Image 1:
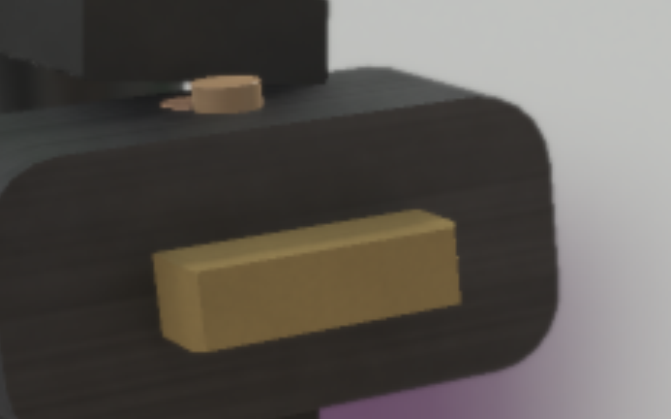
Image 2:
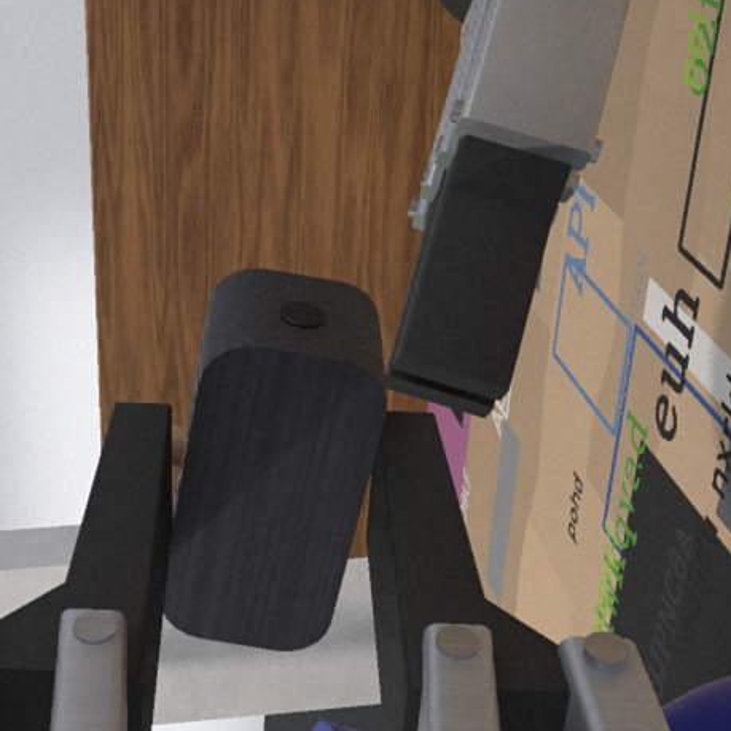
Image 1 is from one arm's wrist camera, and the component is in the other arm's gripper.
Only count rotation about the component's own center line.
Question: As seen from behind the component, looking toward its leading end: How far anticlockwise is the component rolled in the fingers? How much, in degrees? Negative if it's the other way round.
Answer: -8

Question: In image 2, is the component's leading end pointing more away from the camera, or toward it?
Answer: away

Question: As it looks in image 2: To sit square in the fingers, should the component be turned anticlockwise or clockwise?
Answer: anticlockwise

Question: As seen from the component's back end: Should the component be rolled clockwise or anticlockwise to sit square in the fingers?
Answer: anticlockwise

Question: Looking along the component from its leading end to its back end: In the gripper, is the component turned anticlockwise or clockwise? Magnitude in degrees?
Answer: anticlockwise, 8 degrees
